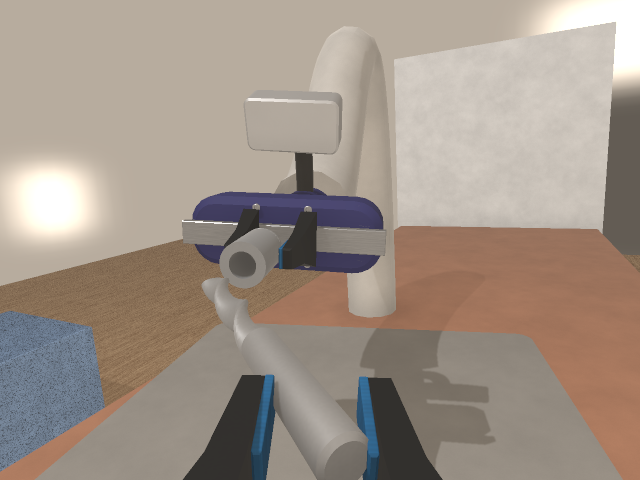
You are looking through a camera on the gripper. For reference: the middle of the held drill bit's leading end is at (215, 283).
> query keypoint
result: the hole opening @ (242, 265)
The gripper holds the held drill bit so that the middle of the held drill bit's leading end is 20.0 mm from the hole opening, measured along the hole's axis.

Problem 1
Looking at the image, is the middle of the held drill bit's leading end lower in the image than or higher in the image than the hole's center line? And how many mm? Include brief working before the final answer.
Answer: Leading end at (215, 283), hole at (242, 265)
Gap along the axis ≈ 20.0 mm
Pushed straight in, it lands at (232, 269)
Its miss has a component of 4.8 px toward the bottom of the picture
Scale that way ≈ 2.03 px/mm
Offset = 4.8 / 2.03 = 2.4 mm
=> 2.4 mm lower

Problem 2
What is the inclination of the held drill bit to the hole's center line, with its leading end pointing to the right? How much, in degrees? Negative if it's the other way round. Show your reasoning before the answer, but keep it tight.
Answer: Leading end at (215, 283)
50 mm back along its center line: (247, 327)
If it were straight, that would be at (149, 337)
The difference has a component of 85.9 px to the right
At about 3.0 px/mm, that's 85.9 / 3.0 = 28.6 mm
Its tail end leans asin(28.6 / 50) = 35° that way, so its leading end points to the left
=> -35

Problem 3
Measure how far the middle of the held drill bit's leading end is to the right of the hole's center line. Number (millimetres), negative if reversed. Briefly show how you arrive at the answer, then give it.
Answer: Leading end at (215, 283), hole at (242, 265)
Gap along the axis ≈ 20.0 mm
Pushed straight in, it lands at (232, 269)
Its miss has a component of 10.4 px to the left
Scale that way ≈ 2.02 px/mm
Offset = 10.4 / 2.02 = 5.1 mm
=> -5.1

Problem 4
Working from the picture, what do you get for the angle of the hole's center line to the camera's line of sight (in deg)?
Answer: 26

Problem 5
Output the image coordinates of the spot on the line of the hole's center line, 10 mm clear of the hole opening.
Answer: (234, 271)

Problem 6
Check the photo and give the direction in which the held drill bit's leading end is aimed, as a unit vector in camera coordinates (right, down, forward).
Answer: [-0.43, -0.18, 0.89]
